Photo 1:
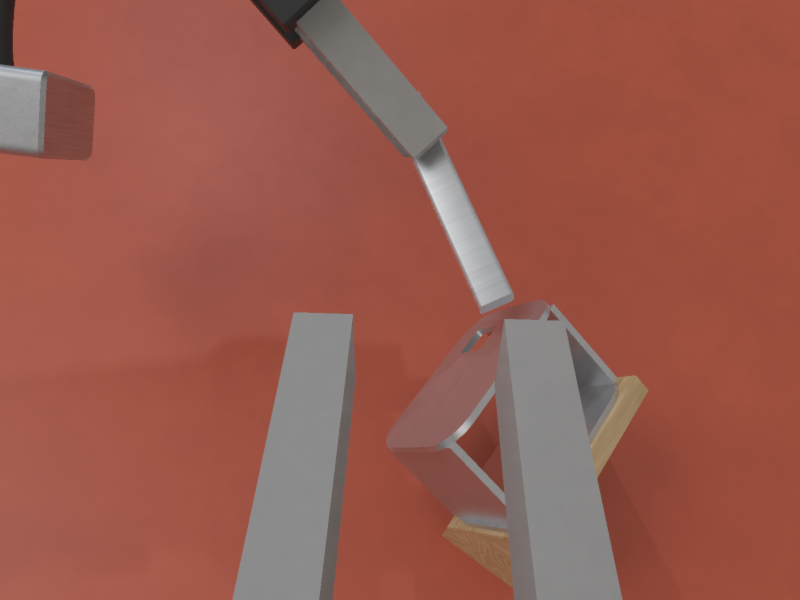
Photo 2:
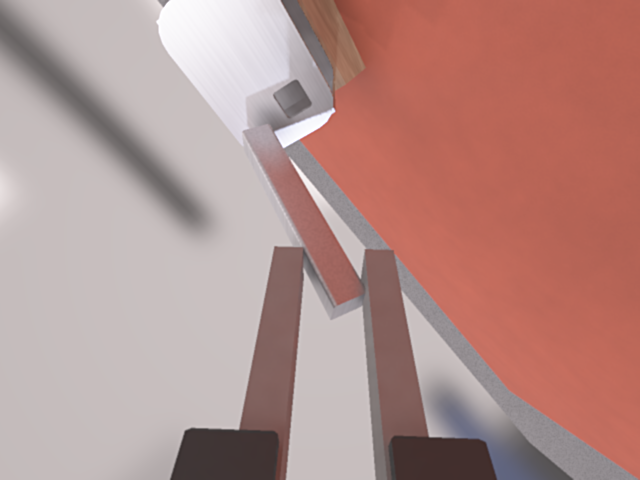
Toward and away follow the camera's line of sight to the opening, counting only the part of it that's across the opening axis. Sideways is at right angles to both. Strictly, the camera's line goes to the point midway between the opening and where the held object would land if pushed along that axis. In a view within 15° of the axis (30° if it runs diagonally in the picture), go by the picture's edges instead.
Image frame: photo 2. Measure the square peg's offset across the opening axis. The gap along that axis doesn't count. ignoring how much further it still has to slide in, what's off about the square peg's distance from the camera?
it's too far
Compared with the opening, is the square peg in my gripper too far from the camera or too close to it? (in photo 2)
It's too far from the camera.
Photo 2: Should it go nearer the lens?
Yes
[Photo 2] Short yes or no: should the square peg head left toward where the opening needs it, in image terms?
No
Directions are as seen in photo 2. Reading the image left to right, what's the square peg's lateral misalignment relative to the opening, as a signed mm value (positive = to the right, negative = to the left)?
-10.3 mm
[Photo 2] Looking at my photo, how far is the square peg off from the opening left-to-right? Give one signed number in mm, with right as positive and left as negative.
-10.3 mm
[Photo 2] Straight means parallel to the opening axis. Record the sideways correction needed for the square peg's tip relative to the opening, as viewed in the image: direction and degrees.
Right, 33°
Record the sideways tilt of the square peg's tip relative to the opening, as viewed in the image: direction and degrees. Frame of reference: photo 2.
Left, 33°
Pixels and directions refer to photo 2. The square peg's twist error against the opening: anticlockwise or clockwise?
The twist error is clockwise.
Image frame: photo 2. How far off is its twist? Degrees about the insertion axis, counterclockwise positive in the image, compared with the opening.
-32
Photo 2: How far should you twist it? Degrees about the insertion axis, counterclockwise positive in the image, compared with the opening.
+32
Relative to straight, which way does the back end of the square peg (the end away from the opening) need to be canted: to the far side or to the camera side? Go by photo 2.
Camera side
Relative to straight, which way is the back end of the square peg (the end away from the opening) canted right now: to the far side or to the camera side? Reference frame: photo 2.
Far side
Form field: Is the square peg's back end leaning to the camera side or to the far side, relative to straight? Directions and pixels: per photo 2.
The back end leans 7° to the far side.
